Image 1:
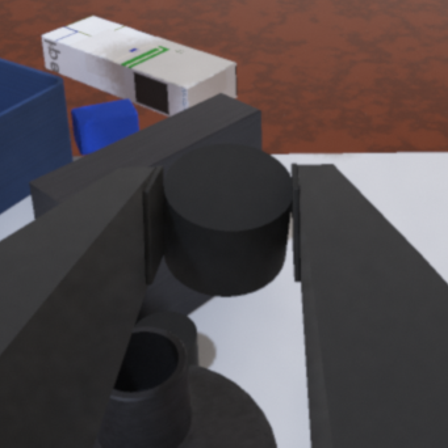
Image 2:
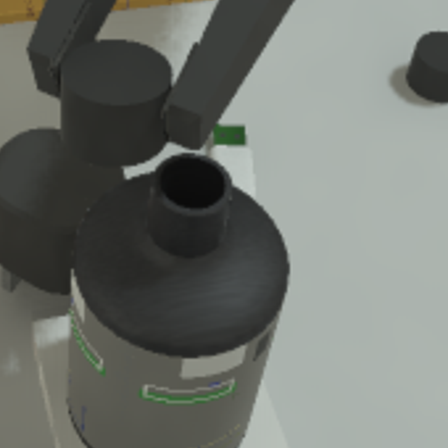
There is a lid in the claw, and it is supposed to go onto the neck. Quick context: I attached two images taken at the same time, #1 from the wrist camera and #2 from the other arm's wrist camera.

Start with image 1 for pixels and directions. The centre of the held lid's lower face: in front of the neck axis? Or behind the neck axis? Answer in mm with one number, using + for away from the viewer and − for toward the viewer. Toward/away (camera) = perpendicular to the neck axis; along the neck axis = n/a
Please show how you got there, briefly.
Image 1: bottom at (225,250), neck at (138,360)
Image 2: bottom at (113,133), neck at (192,182)
Let g be the gap along the axis, d the offset away from image 1's camera, and s the offset to the right in image 1
s ≈ 18.2 mm
In image 1 it looks 17.7 mm out along the axis: 0.71 g + 0.7 d - 0.05 s = 17.7
In image 2 it looks 7.9 mm out along the axis: 0.64 g - 0.76 d + 0.09 s = 7.9
Solving: g = 18.8 mm, d = 7.6 mm
So: 7.6

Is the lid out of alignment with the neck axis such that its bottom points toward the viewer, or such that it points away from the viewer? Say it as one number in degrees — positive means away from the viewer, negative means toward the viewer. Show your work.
If it were straight, the lid would be seen about 52° from end-on
It's seen about 44° from end-on
Its rear end leans 52 - 44 = 8° toward the viewer, so its bottom points away from the viewer
So: 8

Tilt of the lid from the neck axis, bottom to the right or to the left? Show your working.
Bottom at (225,250)
10 mm back along its center line: (227,212)
If it were straight, that would be at (223,208)
The difference has a component of 3.1 px to the right
At about 5.23 px/mm, that's 3.1 / 5.23 = 0.6 mm
Its rear end leans asin(0.6 / 10) = 3° that way, so its bottom points to the left
So: Left
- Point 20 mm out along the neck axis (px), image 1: (130,279)
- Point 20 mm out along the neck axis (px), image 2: (201,125)
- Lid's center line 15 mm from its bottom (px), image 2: (116,79)
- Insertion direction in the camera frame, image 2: [-0.02, 0.72, 0.69]
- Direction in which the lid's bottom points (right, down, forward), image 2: [-0.01, 0.82, 0.57]
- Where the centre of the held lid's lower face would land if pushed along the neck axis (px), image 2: (109,186)
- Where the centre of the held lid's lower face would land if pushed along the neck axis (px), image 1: (227,323)
